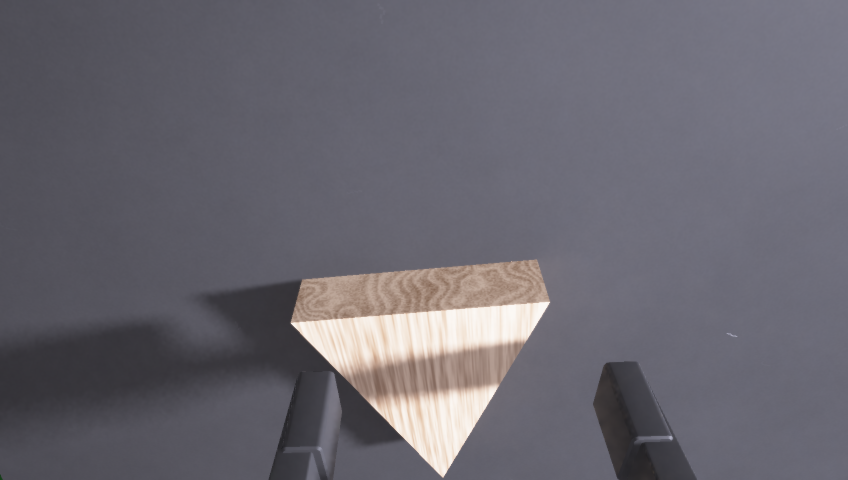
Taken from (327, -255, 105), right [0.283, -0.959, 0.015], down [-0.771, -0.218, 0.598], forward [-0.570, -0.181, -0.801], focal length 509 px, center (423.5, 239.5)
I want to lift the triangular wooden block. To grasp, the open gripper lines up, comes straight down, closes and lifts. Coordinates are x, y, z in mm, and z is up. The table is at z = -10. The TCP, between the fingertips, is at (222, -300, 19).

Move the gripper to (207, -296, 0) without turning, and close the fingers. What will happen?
It's held firmly, and lifts cleanly.

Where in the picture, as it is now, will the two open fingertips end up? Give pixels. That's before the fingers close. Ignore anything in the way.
(322, 368) and (544, 361)

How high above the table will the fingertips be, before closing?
10 mm

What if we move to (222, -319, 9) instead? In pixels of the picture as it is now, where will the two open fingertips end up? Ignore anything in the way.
(406, 371) and (645, 363)

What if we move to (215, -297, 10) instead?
(328, 377) and (569, 369)

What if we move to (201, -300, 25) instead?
(322, 451) and (567, 444)

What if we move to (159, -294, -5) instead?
(299, 435) and (485, 429)

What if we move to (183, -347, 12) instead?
(453, 463) and (658, 457)

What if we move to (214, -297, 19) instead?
(322, 406) and (575, 398)

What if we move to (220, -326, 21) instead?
(427, 413) and (678, 405)
